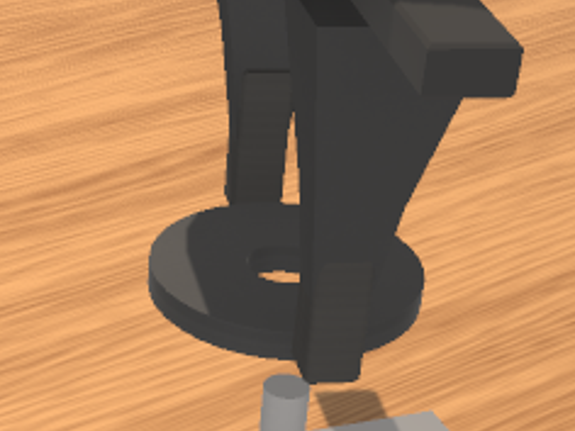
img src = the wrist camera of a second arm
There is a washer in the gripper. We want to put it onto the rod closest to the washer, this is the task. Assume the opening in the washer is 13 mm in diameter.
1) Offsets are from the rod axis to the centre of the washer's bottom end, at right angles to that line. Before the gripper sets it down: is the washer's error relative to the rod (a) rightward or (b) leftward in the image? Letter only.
b

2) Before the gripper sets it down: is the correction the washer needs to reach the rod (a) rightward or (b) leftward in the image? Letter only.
a
